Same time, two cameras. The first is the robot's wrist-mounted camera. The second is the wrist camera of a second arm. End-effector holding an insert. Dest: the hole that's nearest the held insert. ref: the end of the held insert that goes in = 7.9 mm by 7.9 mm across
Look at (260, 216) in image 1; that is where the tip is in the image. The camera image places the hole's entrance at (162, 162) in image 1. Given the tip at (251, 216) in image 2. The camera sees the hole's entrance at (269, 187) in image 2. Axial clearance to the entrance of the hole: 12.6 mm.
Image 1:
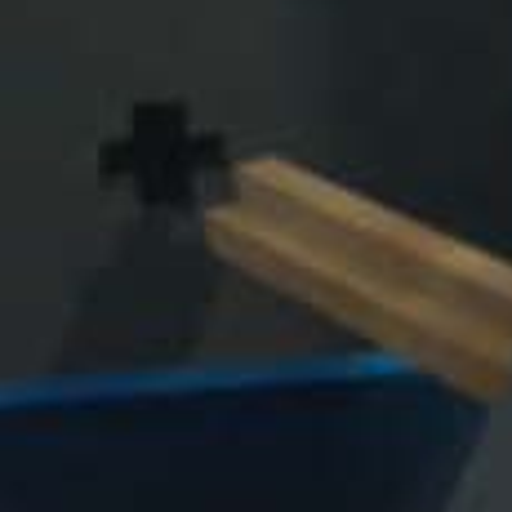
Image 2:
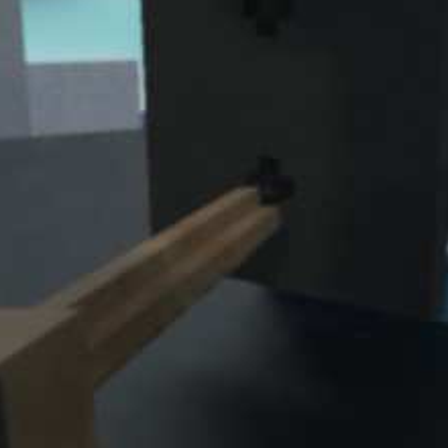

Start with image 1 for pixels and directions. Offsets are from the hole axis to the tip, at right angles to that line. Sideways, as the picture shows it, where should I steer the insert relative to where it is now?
Further left
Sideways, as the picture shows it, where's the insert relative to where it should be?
Too far right
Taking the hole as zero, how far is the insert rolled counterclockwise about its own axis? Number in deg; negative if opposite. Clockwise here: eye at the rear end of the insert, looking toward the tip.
5
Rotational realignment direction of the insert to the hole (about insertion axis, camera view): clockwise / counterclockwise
clockwise
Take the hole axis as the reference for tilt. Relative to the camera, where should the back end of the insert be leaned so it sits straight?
Away from the camera
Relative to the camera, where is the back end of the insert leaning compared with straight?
Toward the camera
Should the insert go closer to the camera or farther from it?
Closer
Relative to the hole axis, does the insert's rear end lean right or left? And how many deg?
Right, 20°
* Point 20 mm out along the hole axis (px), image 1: (164, 243)
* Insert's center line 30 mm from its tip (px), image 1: (458, 315)
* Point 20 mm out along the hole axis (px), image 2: (177, 216)
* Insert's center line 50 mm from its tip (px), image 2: (61, 352)
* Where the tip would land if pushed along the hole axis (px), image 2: (304, 197)
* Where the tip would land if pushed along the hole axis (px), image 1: (253, 167)
